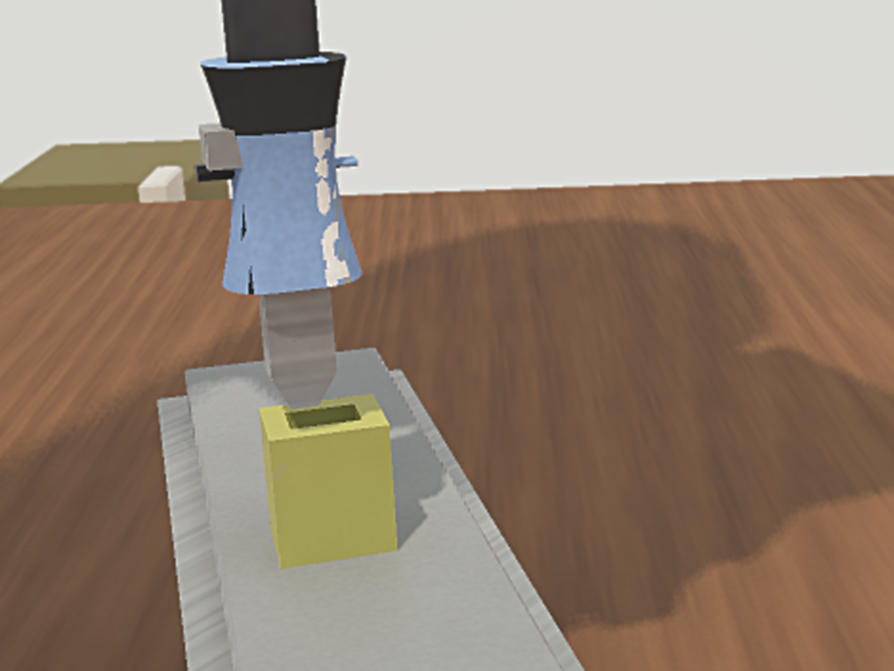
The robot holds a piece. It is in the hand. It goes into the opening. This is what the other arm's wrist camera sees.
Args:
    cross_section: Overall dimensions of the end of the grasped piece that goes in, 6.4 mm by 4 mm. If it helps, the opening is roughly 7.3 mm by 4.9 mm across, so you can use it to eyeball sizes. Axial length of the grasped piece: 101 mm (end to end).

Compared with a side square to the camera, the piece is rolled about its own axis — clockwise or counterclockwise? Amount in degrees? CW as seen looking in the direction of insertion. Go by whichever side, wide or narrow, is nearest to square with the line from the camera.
counterclockwise, 9 degrees

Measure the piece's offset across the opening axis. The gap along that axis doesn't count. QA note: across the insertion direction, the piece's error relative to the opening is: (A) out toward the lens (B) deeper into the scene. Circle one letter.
A

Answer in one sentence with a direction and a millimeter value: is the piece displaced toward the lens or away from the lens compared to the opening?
It is displaced 4.2 mm toward the lens.

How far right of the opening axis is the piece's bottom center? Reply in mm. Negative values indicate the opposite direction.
-1.8

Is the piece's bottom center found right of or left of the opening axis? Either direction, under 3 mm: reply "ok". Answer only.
ok

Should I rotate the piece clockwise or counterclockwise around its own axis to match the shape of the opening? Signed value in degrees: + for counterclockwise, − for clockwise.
-3

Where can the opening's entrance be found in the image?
(322, 416)

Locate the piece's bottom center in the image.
(303, 404)

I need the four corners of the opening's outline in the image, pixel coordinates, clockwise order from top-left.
(284, 413), (354, 404), (361, 419), (290, 429)

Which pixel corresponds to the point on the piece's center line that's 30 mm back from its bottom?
(278, 104)

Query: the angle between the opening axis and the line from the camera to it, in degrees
69 degrees

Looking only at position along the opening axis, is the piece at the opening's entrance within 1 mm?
no

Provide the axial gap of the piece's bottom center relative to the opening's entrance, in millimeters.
3.0 mm

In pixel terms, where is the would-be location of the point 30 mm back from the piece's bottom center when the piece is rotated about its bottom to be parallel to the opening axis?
(278, 104)

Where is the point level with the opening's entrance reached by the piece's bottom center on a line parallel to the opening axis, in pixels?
(306, 432)

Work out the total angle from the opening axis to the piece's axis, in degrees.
0 degrees
